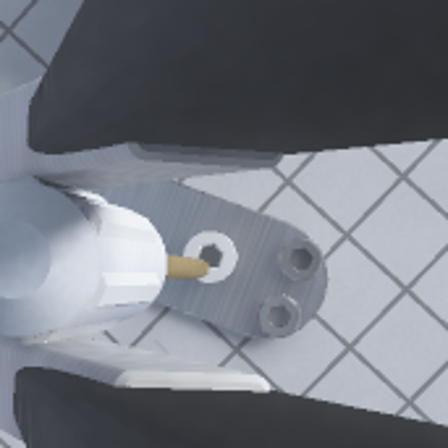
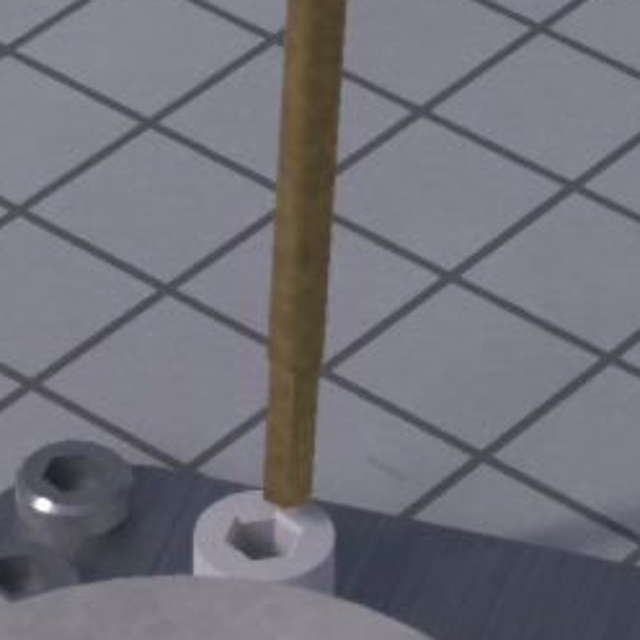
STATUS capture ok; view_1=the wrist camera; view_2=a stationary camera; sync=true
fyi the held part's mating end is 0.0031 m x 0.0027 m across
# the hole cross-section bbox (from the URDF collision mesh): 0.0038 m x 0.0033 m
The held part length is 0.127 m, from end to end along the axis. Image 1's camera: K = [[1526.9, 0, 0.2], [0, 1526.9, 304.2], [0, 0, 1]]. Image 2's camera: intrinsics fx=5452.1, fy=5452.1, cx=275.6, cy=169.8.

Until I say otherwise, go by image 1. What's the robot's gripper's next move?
Swing the held part's back end 2° right, pivoting on its tip. Turn it 17° clockwise, as seen from its back end. Shift the held part 1 mm right and 2 mm up in the image. Then push it straight in.
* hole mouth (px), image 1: (209, 257)
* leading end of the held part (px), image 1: (200, 268)
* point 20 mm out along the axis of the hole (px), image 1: (200, 257)
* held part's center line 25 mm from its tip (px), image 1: (180, 267)
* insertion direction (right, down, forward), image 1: [0.20, -0.03, 0.98]
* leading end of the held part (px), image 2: (286, 494)
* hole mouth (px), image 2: (264, 535)
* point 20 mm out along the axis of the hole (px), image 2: (266, 248)
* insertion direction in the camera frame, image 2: [-0.01, 0.81, 0.59]
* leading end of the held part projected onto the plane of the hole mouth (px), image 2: (286, 513)
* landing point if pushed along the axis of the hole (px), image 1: (200, 268)
